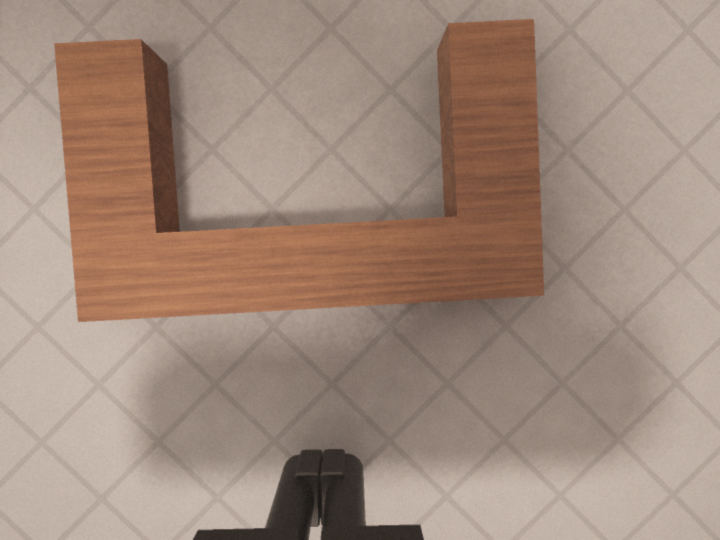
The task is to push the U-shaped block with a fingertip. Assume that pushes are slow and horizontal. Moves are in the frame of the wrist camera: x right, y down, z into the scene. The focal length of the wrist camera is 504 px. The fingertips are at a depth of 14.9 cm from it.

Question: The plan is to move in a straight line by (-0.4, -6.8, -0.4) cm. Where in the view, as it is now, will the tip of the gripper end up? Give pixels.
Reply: (308, 244)

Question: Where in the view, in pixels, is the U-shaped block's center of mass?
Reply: (309, 208)

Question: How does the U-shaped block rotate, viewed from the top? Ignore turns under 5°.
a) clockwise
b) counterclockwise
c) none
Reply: c
